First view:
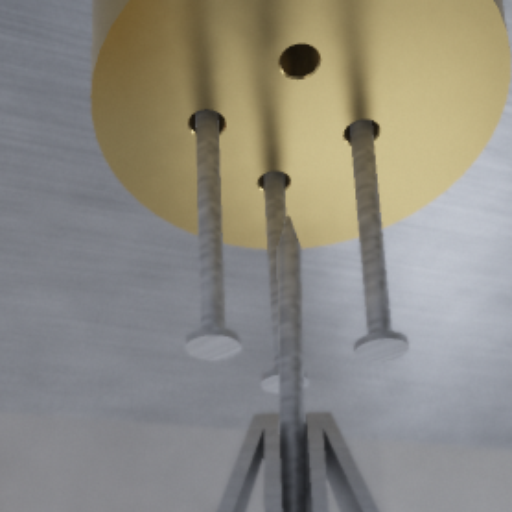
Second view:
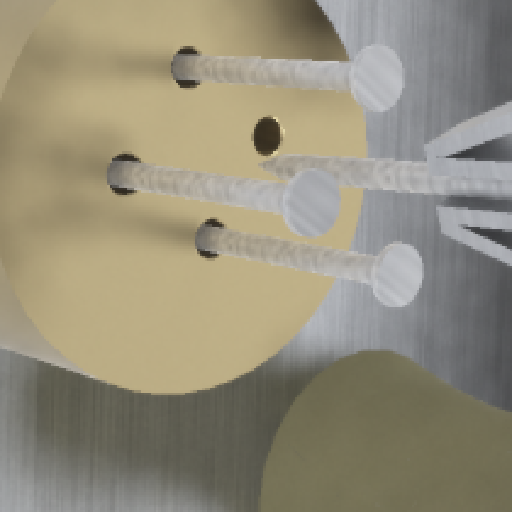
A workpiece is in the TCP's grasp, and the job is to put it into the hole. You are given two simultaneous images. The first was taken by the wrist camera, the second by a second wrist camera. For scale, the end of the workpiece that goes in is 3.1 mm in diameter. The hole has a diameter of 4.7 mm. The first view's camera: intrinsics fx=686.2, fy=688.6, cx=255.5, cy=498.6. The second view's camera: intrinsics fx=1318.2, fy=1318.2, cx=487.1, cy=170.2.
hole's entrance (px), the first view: (299, 62)
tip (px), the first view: (288, 216)
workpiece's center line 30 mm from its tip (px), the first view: (292, 431)
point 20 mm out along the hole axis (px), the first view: (309, 206)
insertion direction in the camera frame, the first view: [-0.04, -0.97, 0.24]
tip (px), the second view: (260, 165)
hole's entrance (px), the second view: (268, 136)
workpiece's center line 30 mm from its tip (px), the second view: (453, 180)
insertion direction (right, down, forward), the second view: [-0.75, -0.09, 0.65]
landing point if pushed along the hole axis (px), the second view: (192, 156)
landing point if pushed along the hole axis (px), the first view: (283, 135)
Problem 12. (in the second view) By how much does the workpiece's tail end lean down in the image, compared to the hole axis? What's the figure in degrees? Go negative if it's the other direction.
-1.9
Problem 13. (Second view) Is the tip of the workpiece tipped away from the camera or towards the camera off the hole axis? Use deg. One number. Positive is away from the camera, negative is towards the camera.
+0.8
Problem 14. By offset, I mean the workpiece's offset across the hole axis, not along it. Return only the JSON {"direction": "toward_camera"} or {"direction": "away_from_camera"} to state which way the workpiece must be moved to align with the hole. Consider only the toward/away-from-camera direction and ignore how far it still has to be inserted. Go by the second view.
{"direction": "away_from_camera"}
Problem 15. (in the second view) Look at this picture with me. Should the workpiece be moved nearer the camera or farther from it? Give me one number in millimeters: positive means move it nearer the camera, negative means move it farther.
-11.3 mm
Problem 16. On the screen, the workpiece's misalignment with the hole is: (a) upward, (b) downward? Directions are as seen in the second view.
(b) downward
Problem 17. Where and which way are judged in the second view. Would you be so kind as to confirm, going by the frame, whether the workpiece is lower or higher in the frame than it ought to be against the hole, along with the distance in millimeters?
Lower, 3.5 mm
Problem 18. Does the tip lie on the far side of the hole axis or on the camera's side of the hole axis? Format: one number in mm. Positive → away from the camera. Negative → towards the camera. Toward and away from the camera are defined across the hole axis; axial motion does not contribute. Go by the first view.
+11.6
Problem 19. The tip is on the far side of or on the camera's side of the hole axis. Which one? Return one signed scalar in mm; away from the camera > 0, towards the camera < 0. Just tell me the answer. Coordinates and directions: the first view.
+11.6
